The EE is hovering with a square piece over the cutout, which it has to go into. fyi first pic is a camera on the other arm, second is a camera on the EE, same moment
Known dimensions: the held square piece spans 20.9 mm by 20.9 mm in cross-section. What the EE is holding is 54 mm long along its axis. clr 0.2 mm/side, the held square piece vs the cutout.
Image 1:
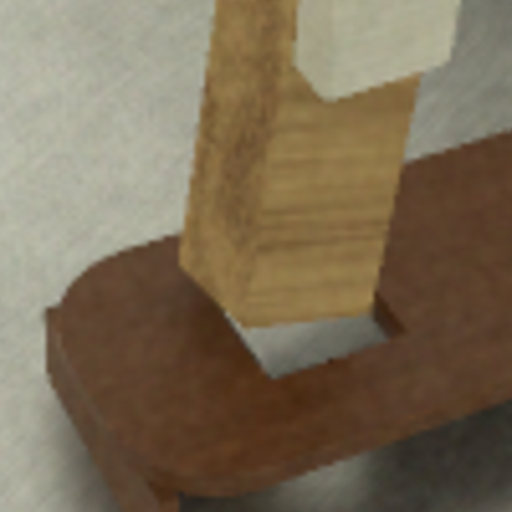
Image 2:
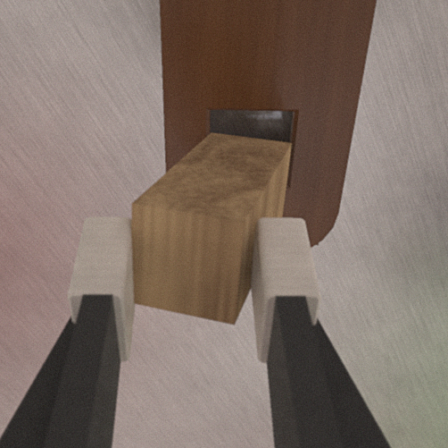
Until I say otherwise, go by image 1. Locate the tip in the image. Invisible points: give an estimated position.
(272, 289)
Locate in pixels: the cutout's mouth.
(302, 305)
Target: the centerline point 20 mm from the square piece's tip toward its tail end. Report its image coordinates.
(294, 162)
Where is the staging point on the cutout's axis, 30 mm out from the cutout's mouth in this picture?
(321, 149)
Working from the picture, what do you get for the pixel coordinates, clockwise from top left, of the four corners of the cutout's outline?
(206, 280), (329, 241), (400, 330), (272, 374)
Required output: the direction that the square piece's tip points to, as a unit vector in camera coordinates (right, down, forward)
[-0.11, 0.86, 0.50]
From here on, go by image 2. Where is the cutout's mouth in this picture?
(249, 149)
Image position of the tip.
(247, 176)
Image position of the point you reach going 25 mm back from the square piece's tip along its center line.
(223, 209)
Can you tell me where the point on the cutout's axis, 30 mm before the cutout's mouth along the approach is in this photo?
(251, 216)
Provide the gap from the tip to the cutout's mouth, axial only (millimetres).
5.0
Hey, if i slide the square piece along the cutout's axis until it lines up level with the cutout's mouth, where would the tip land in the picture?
(246, 166)
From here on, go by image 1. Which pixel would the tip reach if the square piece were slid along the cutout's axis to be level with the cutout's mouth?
(269, 313)
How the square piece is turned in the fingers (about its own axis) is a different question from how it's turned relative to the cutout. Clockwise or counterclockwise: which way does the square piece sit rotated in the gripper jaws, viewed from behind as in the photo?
Clockwise
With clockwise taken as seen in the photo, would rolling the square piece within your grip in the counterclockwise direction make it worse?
No
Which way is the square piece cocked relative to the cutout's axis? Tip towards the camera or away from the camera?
Towards
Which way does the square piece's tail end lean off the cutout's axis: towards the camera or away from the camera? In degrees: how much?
18.8° away
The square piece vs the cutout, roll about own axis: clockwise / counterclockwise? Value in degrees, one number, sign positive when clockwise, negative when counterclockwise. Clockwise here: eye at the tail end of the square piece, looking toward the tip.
0.9
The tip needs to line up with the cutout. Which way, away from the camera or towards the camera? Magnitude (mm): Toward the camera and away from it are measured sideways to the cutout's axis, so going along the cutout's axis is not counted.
2.4 mm away
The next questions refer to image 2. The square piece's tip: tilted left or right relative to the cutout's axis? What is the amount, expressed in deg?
12.6° right
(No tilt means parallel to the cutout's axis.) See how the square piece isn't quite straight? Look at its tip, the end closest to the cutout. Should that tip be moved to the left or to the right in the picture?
Left
